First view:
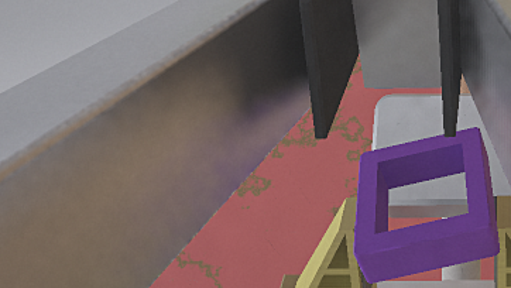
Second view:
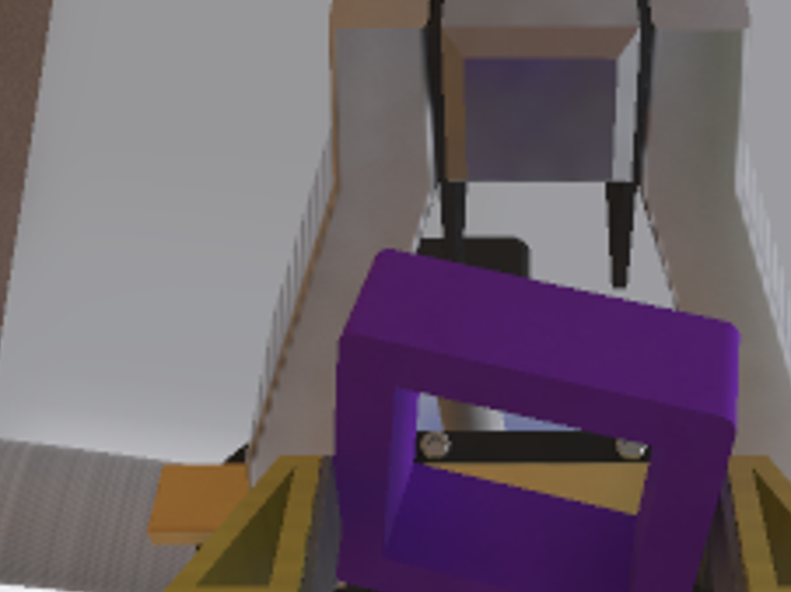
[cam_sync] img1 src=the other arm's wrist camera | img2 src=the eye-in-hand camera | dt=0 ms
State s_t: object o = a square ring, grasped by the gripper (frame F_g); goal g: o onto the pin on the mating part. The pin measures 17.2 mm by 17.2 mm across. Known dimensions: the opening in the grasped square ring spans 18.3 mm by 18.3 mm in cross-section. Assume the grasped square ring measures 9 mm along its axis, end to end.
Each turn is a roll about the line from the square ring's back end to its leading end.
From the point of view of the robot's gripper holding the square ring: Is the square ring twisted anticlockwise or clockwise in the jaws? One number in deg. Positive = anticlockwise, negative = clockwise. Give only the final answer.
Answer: -6.0
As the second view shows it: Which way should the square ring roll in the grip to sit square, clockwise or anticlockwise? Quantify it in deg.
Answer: anticlockwise, 6.0°
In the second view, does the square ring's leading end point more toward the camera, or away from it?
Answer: away
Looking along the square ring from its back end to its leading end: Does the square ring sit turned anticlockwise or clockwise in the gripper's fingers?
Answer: clockwise
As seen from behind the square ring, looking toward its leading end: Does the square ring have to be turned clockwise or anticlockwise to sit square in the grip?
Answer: anticlockwise
